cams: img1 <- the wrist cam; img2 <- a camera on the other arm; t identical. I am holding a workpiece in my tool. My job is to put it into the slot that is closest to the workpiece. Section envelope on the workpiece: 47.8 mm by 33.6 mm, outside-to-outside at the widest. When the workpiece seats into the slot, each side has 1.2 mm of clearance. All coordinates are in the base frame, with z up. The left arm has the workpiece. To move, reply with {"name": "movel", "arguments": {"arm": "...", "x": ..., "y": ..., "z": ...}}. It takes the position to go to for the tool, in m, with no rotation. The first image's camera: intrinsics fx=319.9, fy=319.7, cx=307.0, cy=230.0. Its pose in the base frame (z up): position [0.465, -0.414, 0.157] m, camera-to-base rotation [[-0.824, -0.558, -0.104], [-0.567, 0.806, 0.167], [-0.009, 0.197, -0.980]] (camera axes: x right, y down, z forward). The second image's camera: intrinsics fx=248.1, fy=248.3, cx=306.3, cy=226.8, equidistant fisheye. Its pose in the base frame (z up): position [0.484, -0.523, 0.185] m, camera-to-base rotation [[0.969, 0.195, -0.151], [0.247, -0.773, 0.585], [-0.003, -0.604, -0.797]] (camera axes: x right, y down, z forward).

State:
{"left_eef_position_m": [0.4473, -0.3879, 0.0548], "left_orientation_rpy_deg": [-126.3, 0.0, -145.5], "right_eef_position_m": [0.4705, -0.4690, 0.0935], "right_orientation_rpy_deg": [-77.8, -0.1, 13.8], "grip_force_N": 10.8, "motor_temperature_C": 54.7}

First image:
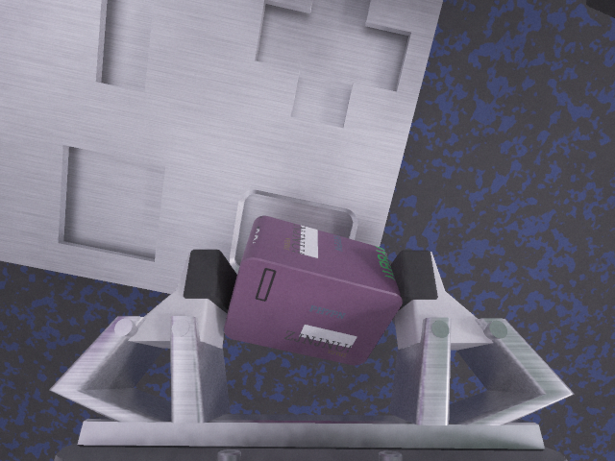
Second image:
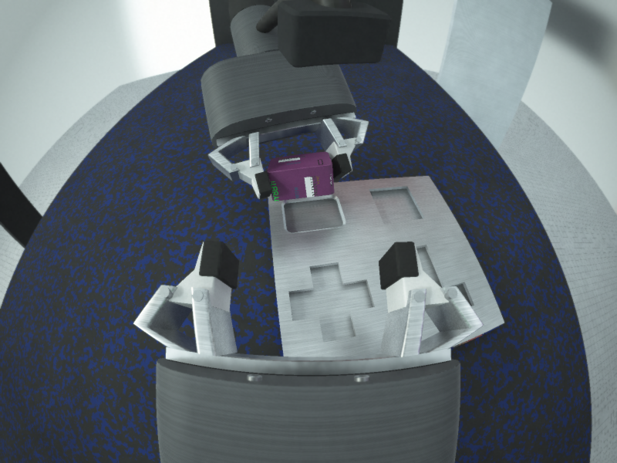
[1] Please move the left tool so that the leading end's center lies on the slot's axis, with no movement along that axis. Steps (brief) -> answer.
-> Now at [0.4473, -0.3879, 0.0548]
Move by [0.0081, 0.0022, 0.0000]
x: 0.4473 + 0.0081 = 0.4554
y: -0.3879 + 0.0022 = -0.3857
z: 0.0548 + 0.0000 = 0.0548
=> {"name": "movel", "arguments": {"arm": "left", "x": 0.4554, "y": -0.3857, "z": 0.0548}}
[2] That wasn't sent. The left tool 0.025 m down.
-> {"name": "movel", "arguments": {"arm": "left", "x": 0.4473, "y": -0.3879, "z": 0.0298}}
